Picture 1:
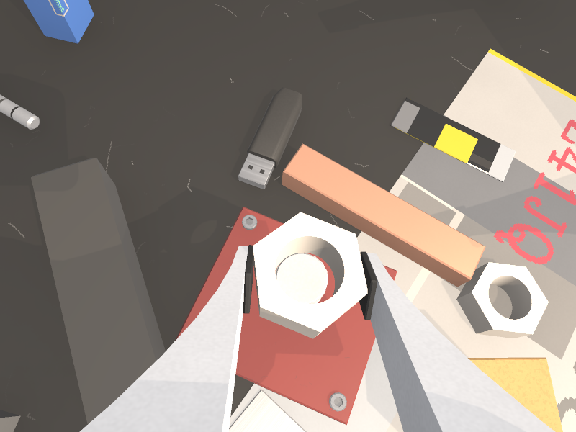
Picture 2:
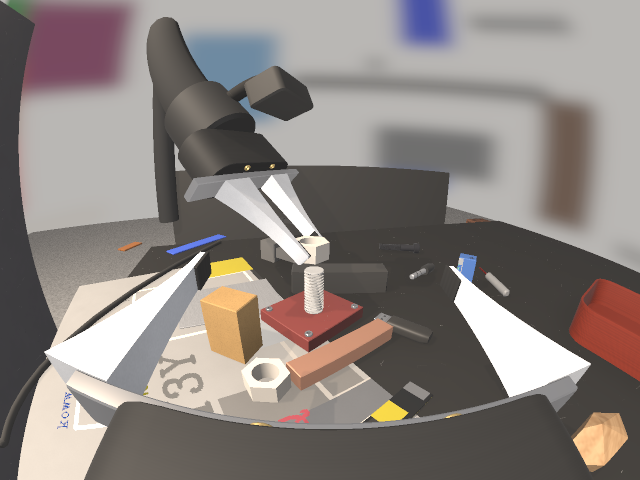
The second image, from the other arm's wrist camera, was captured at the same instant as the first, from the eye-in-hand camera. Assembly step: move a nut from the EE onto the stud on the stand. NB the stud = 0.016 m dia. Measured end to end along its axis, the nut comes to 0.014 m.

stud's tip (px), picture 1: (301, 277)
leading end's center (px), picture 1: (304, 282)
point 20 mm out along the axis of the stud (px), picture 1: (309, 258)
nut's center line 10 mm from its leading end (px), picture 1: (308, 272)
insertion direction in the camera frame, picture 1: [-0.07, 0.37, 0.93]
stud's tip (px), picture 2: (314, 269)
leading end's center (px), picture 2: (310, 257)
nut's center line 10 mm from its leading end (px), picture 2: (310, 245)
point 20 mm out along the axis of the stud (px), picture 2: (314, 245)
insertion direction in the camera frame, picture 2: [-0.02, 0.96, 0.29]
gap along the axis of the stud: 0.0094 m
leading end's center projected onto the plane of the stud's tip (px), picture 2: (310, 268)
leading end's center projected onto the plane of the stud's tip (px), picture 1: (300, 289)
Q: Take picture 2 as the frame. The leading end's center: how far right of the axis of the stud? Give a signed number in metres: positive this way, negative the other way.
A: -0.0032
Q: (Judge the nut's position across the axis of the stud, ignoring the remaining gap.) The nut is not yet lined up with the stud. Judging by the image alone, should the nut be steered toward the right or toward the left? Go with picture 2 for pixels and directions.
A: Toward the right
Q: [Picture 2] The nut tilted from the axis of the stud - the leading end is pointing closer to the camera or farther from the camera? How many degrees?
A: 0.0 degrees
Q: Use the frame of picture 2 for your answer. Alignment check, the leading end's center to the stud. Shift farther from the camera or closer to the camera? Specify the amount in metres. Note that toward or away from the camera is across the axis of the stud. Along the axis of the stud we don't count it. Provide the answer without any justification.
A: closer, 0.0017 m
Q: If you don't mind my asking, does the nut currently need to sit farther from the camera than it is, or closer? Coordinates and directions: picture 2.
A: closer
